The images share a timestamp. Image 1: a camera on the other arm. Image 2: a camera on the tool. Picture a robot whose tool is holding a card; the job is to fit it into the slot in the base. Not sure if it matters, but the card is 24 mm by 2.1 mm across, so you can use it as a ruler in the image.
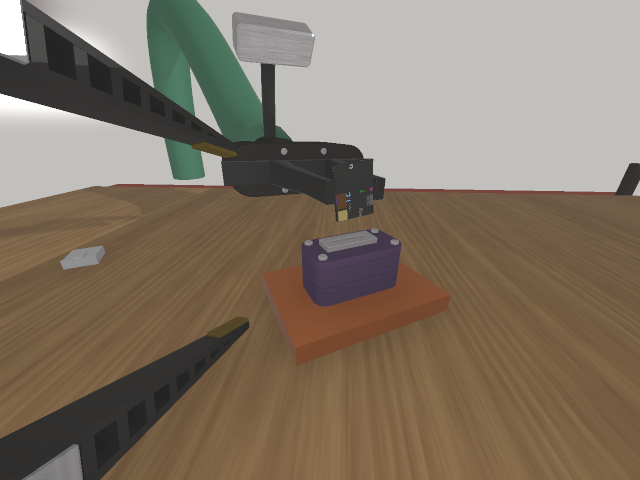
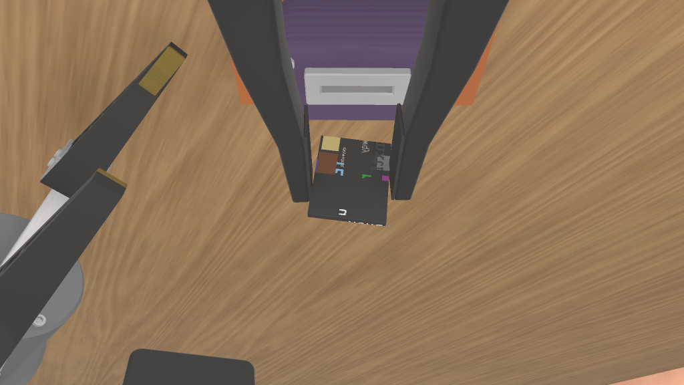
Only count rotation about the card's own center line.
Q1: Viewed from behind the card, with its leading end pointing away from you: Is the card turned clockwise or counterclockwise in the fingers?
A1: Clockwise
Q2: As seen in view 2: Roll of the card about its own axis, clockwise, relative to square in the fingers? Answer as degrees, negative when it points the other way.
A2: 3.0
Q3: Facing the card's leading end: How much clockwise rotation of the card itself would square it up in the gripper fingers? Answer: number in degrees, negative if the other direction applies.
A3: 3.0
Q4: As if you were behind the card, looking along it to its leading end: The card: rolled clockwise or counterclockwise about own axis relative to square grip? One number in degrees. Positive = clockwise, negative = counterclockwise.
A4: 3.0
